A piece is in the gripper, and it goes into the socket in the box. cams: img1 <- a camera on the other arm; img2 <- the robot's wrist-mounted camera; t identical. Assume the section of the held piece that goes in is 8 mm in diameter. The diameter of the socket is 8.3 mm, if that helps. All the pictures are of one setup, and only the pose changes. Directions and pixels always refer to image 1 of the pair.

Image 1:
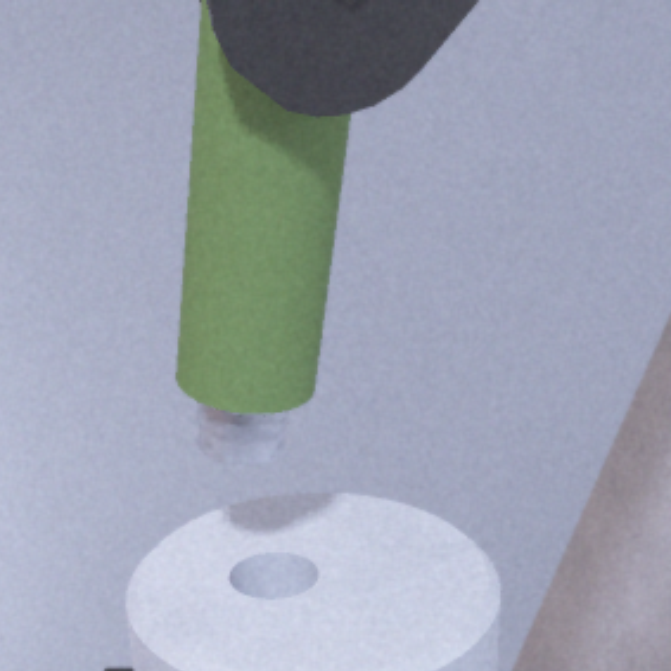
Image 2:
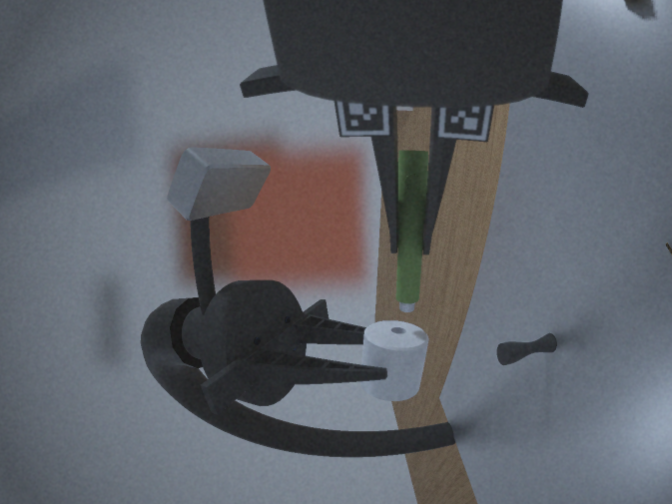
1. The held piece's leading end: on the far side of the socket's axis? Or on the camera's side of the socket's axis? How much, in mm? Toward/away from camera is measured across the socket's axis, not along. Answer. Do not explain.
2.6 mm to the far side

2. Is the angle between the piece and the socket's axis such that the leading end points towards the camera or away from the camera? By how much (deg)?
3° away

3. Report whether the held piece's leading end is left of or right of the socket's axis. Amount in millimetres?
2.5 mm left

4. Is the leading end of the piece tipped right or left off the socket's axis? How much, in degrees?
8° left

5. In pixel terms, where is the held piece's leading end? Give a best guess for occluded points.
[239, 444]

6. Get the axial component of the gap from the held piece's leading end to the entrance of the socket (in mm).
12.2

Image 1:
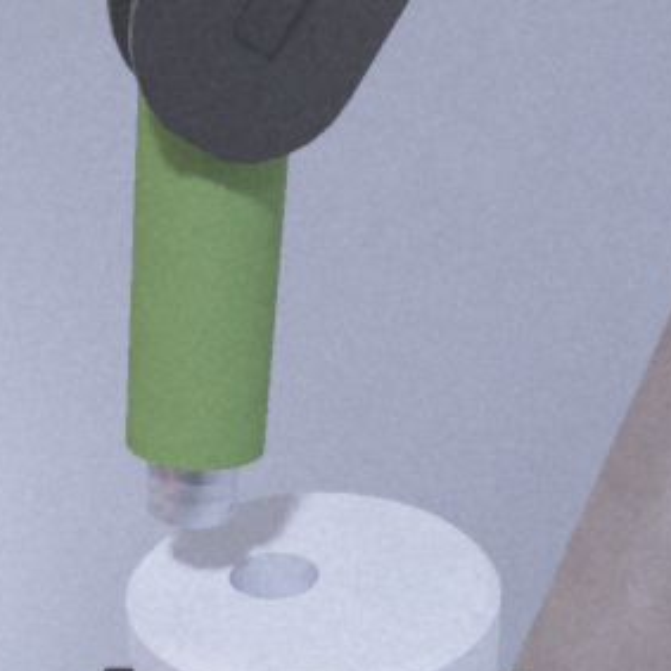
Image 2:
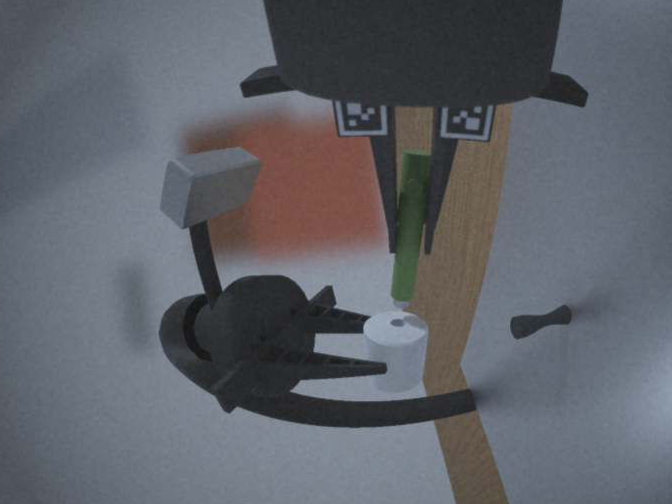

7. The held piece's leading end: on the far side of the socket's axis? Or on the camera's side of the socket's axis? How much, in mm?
0.5 mm to the camera's side

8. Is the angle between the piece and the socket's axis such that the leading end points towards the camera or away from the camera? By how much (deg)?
5° towards

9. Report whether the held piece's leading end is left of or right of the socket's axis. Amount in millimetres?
7.1 mm left

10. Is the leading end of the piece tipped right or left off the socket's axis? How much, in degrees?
7° left

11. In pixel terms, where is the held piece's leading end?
[191, 510]

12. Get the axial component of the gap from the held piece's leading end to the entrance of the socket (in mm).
7.6

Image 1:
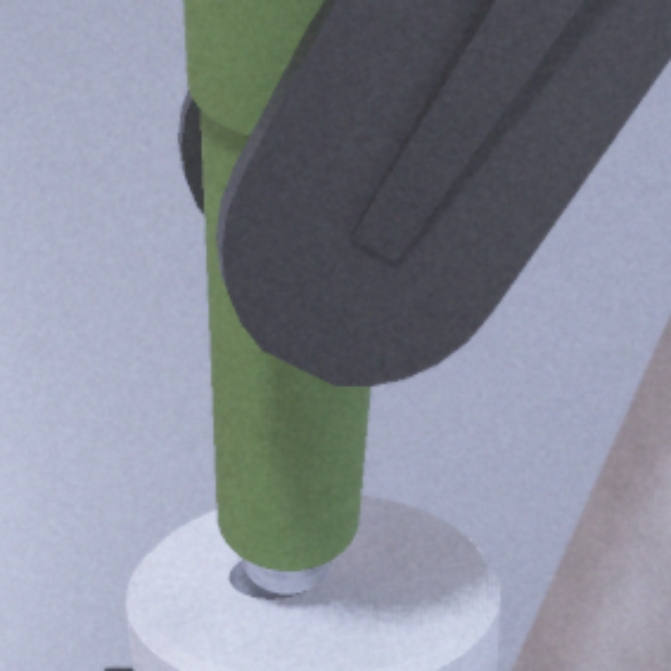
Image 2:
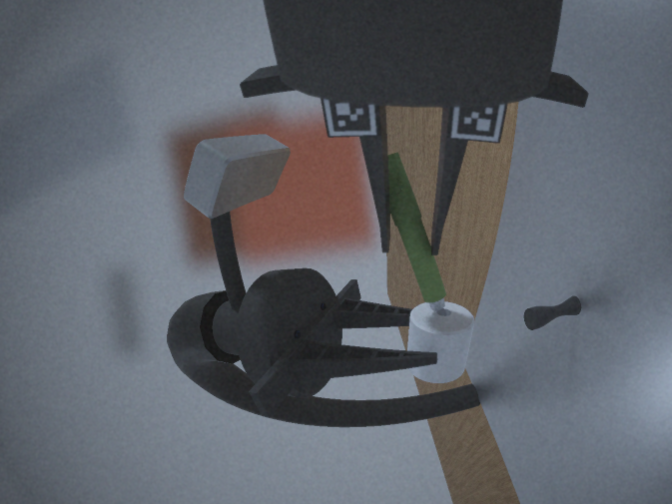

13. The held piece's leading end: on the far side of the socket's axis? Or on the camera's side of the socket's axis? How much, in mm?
3.1 mm to the camera's side

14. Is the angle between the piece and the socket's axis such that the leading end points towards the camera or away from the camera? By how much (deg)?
22° away

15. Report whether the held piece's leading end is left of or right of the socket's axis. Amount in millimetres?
1.2 mm right

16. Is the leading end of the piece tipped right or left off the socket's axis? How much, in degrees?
2° left

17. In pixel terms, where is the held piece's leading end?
[286, 559]

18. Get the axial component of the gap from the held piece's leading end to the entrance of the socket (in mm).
3.5
